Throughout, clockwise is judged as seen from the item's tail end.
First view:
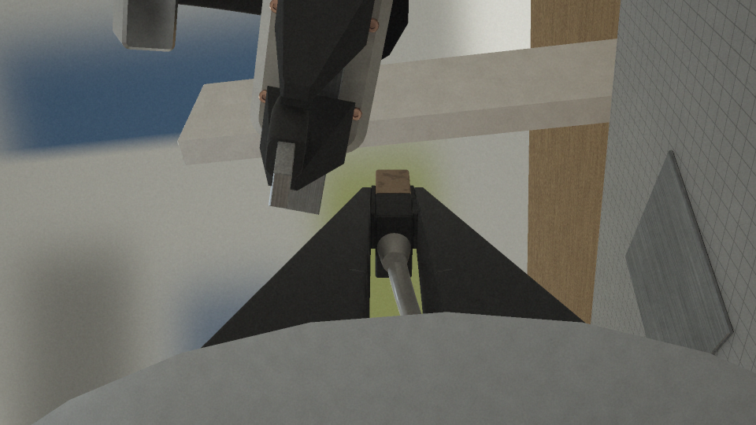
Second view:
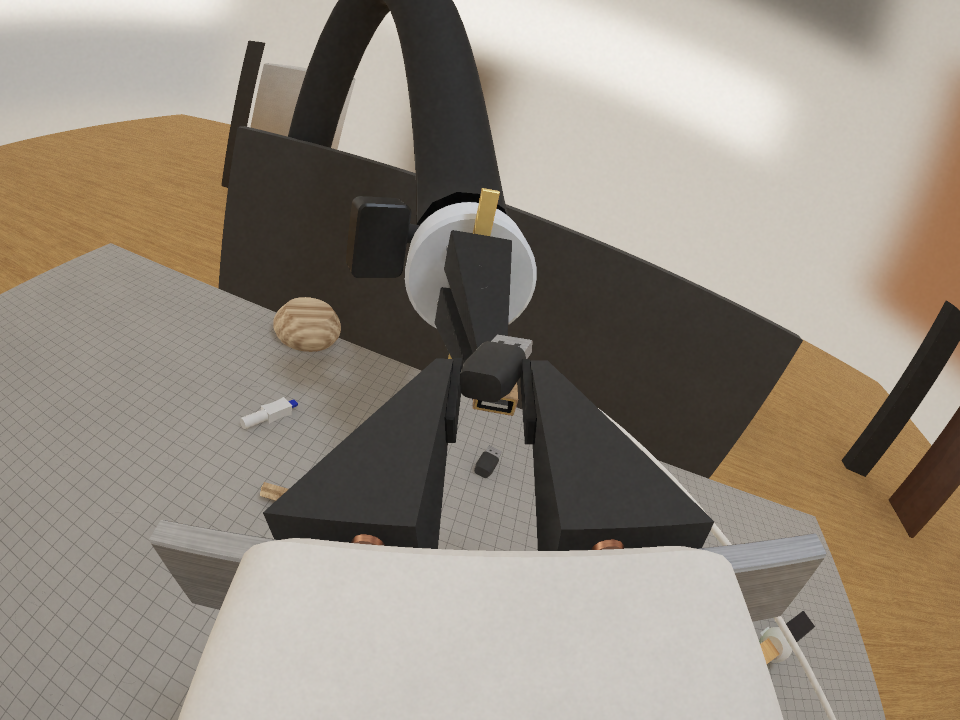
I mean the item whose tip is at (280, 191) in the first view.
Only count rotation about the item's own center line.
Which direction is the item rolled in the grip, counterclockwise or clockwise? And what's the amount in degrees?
1° clockwise
